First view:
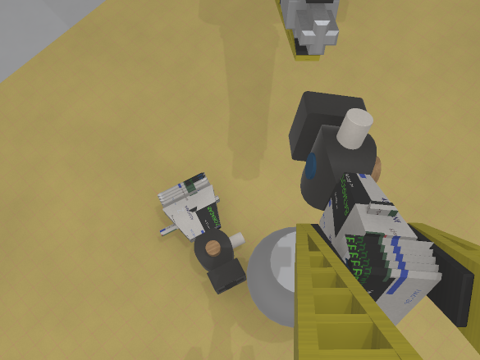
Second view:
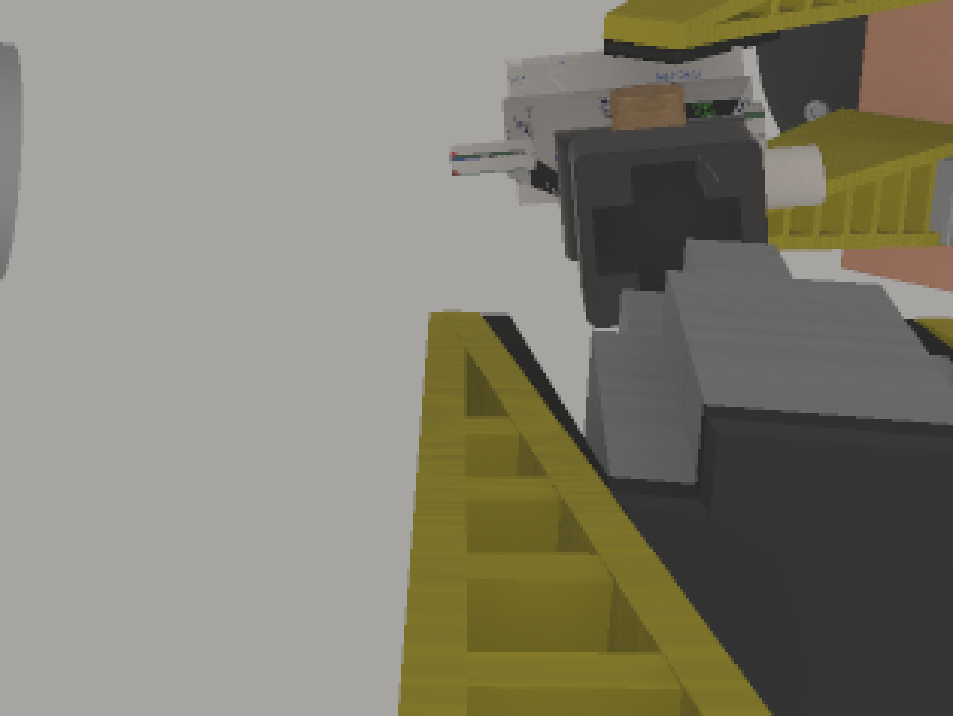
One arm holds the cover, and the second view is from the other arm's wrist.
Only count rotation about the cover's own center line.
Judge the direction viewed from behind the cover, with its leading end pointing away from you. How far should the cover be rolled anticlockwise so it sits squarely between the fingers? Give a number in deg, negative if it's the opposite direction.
8

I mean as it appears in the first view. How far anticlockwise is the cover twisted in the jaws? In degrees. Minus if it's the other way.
-8

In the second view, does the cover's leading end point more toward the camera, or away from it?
toward
